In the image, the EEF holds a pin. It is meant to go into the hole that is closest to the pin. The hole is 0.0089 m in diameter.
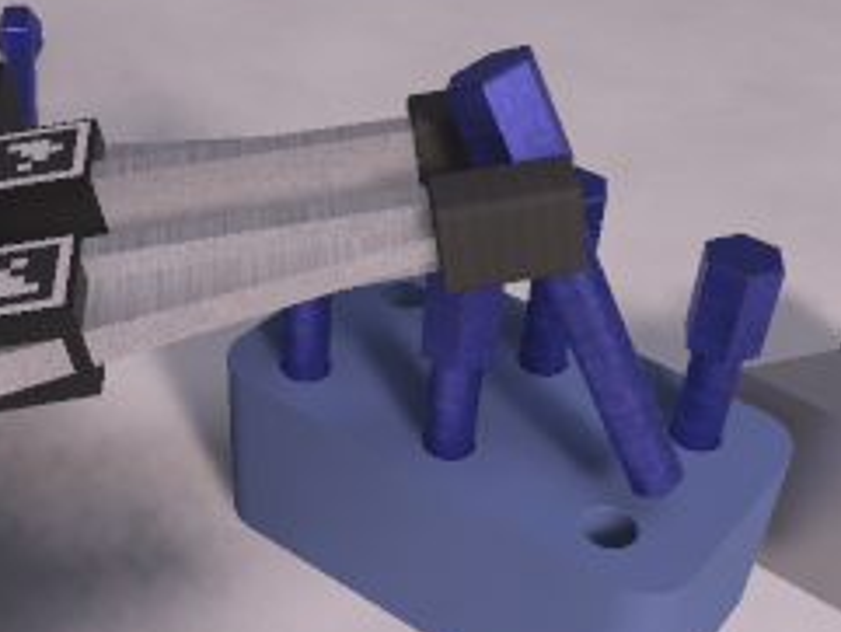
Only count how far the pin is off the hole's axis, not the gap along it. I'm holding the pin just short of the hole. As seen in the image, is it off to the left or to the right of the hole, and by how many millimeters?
To the right, 6.0 mm
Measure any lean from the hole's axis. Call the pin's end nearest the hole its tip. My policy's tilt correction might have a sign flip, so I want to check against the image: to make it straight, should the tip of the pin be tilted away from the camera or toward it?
The tip should be tilted away from the camera.
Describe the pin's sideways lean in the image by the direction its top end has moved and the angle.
Left, 29.9°
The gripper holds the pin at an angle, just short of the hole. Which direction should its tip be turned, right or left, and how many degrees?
Left, 29.9 degrees
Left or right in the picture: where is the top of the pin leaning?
Left
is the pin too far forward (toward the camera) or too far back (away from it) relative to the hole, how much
too far back, 4.1 mm
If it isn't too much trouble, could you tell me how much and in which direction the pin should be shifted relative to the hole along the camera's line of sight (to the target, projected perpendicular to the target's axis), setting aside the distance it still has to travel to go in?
4.1 mm toward the camera
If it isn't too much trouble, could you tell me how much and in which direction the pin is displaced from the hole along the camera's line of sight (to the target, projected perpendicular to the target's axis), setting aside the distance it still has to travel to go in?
4.1 mm away from the camera
